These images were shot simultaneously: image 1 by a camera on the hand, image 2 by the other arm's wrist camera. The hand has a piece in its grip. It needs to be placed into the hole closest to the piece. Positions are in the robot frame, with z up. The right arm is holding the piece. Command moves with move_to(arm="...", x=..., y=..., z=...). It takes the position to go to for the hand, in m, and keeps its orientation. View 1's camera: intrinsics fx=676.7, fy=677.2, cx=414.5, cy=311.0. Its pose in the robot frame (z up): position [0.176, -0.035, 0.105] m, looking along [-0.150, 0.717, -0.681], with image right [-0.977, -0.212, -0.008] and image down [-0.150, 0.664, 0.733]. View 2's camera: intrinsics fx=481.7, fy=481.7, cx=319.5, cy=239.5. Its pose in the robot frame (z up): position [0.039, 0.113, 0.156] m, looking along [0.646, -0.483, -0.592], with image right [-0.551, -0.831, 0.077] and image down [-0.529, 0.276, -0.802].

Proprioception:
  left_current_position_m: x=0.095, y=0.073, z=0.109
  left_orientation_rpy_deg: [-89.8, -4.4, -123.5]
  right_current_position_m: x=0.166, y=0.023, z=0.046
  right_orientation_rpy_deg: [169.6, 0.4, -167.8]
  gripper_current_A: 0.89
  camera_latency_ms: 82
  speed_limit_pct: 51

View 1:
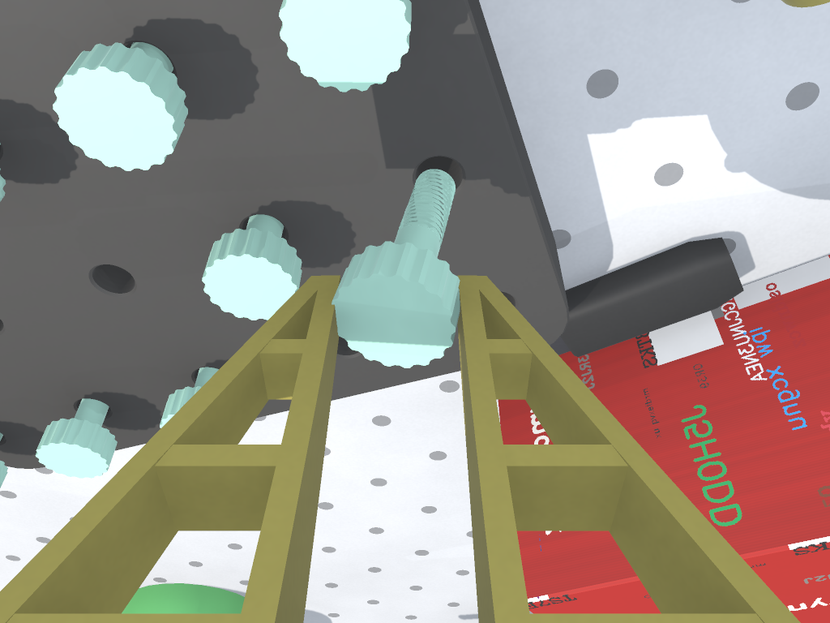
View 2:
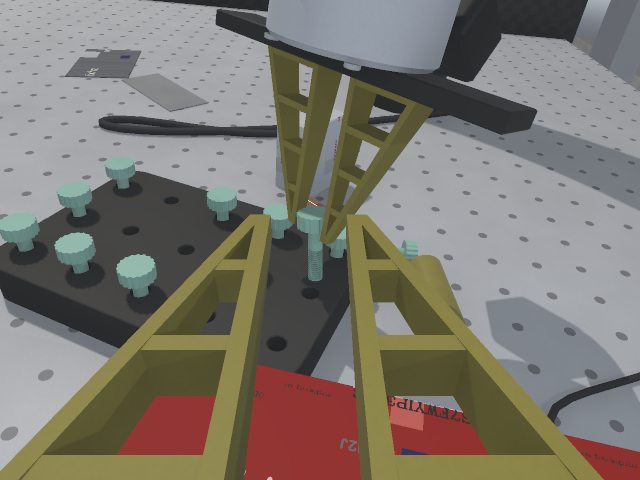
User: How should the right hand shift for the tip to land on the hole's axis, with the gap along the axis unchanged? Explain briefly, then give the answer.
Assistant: Now at x=0.166, y=0.023, z=0.046
Move by x=-0.001, y=0.003, z=0.000
x: 0.166 - 0.001 = 0.165
y: 0.023 + 0.003 = 0.026
z: 0.046 + 0.000 = 0.046
Final answer: move_to(arm="right", x=0.165, y=0.026, z=0.046)

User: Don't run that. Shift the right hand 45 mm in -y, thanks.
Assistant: move_to(arm="right", x=0.166, y=-0.022, z=0.046)
